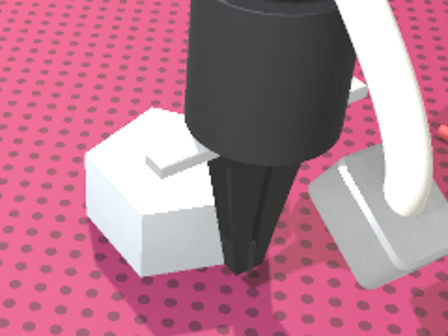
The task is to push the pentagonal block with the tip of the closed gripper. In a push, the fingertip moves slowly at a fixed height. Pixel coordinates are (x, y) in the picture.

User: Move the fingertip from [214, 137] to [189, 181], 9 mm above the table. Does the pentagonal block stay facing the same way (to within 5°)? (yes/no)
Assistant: yes
